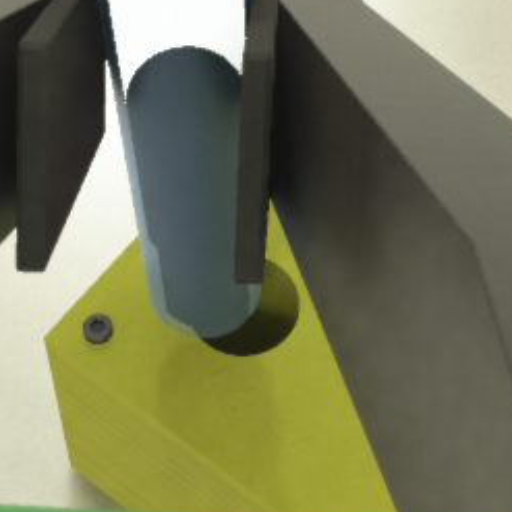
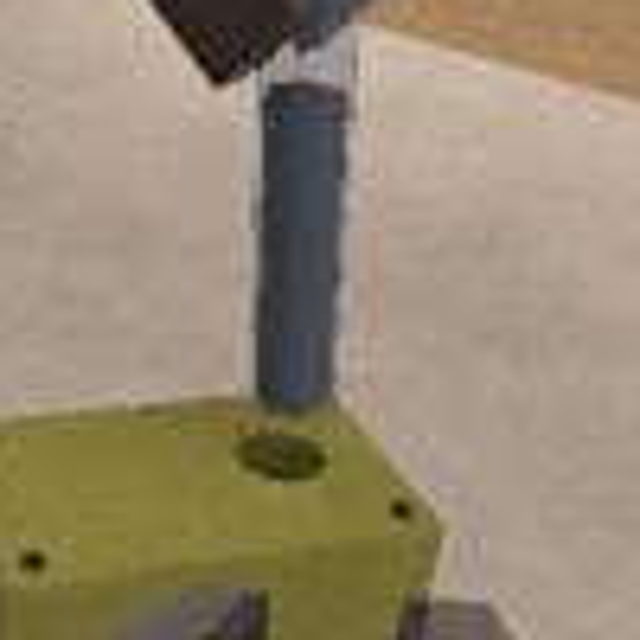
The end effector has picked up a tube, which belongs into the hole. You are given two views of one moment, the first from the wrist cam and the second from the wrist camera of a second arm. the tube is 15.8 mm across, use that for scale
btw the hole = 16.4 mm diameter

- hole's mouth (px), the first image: [243, 304]
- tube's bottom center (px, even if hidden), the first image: [205, 286]
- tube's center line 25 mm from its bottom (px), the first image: [197, 210]
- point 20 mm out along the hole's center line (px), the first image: [243, 232]
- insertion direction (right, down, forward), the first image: [0.01, 0.62, 0.78]
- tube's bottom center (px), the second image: [292, 403]
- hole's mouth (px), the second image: [279, 456]
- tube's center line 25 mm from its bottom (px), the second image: [298, 268]
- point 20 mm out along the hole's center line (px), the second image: [294, 356]
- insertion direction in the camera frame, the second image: [-0.16, 0.79, 0.60]
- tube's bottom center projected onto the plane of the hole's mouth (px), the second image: [286, 441]
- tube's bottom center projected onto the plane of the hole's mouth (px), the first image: [206, 313]
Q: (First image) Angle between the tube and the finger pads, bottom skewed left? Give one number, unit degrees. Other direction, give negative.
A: -1
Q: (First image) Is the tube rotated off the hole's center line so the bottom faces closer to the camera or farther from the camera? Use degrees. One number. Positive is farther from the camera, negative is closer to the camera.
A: 6
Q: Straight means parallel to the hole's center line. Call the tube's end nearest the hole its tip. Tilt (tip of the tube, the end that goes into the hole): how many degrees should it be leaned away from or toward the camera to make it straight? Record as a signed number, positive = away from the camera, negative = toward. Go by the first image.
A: -6°
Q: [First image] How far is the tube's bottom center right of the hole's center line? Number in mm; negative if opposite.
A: -5.3
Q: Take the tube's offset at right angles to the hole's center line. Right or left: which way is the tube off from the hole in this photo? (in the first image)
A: It's off to the left.
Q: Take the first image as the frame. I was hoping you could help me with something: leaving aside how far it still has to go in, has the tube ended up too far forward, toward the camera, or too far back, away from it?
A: forward
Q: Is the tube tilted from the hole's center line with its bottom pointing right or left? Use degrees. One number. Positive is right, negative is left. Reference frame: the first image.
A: 1
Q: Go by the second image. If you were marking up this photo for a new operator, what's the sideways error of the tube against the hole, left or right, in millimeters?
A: Right, 0.9 mm
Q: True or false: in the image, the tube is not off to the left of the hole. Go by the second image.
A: True
